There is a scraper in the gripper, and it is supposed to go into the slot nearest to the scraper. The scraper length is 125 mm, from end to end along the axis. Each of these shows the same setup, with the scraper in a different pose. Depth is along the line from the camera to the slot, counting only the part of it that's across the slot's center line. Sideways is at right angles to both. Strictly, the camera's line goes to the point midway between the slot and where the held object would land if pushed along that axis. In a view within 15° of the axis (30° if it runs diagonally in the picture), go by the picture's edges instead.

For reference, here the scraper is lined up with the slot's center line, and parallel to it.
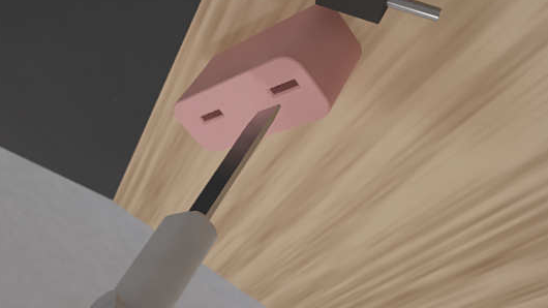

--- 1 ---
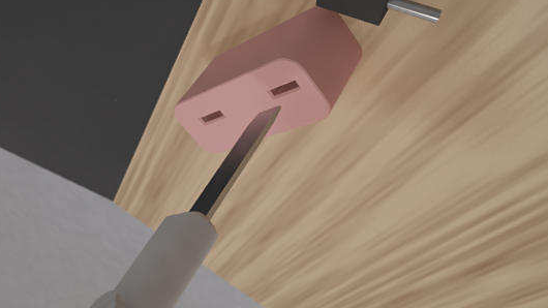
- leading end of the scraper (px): (270, 110)

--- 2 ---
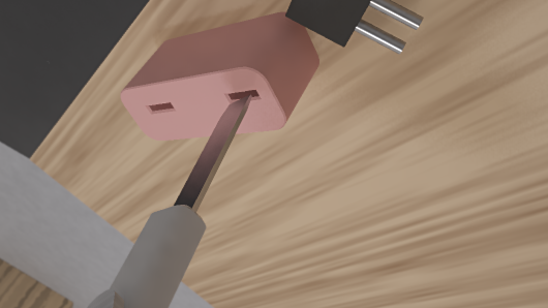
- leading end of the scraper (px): (240, 100)

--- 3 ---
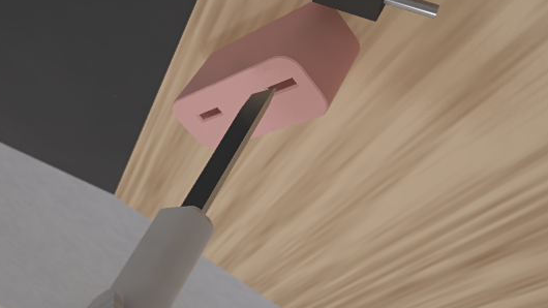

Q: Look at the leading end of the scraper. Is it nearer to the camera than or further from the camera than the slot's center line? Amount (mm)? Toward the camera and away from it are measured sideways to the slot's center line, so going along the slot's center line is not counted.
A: nearer, 6.0 mm
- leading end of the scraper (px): (263, 91)
